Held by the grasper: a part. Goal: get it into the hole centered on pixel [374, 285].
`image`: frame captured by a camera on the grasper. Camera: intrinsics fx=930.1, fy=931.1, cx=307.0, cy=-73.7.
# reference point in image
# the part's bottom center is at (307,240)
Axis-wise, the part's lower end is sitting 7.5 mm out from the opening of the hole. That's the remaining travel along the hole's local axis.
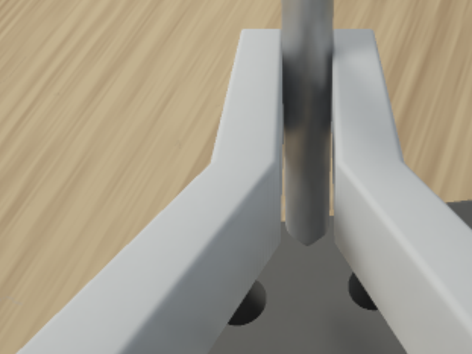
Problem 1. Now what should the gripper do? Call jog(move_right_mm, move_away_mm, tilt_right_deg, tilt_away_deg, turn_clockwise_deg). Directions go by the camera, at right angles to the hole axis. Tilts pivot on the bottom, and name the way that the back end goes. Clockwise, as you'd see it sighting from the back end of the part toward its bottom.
jog(8.5, -3.9, -7, -2, 0)

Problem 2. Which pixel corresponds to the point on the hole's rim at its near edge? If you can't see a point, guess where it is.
(379,310)

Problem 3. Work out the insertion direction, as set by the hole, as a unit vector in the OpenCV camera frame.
[0.11, 0.80, 0.59]

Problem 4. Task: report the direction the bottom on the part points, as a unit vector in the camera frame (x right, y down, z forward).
[0.00, 0.84, 0.55]

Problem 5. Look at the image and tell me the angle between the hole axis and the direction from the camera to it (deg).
32°

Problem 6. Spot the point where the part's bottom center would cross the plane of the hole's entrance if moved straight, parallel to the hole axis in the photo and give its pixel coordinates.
(313,271)
